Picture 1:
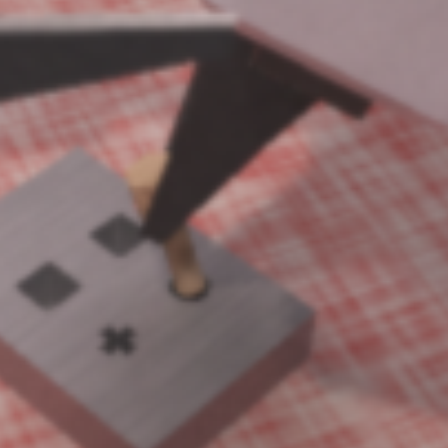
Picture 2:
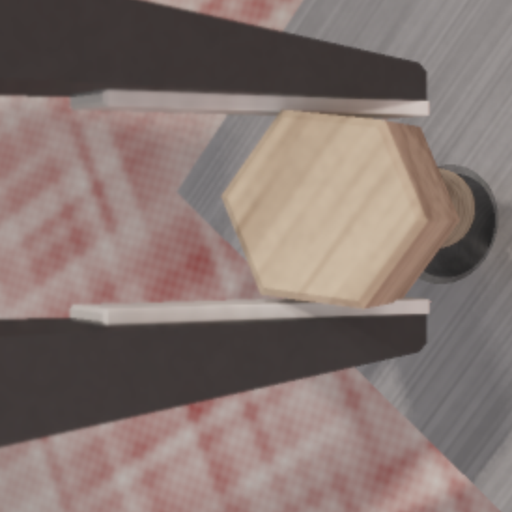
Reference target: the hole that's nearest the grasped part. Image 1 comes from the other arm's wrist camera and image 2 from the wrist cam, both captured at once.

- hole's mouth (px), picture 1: [189, 285]
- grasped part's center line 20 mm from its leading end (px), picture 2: [367, 208]
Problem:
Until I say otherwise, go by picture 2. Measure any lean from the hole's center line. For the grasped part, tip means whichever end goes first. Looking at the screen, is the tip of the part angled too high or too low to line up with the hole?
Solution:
Too high
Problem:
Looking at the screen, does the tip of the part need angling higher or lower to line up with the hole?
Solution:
Lower
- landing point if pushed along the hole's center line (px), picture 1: [190, 289]
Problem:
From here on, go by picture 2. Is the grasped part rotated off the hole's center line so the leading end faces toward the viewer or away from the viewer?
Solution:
away
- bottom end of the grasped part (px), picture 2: [435, 208]
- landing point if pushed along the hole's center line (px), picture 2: [443, 210]
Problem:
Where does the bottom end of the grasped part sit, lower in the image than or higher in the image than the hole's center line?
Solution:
higher
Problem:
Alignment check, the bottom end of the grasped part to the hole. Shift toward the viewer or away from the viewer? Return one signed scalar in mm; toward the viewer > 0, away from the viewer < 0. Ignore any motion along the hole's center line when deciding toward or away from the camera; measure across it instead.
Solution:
0.5
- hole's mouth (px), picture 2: [444, 224]
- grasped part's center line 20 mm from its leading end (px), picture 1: [167, 210]
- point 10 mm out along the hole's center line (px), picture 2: [376, 202]
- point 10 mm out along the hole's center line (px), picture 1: [191, 254]
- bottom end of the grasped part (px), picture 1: [190, 285]
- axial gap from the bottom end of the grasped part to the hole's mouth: 1.2 mm
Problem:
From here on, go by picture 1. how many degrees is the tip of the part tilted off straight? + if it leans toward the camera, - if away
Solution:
+11°
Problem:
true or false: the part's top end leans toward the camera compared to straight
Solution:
false
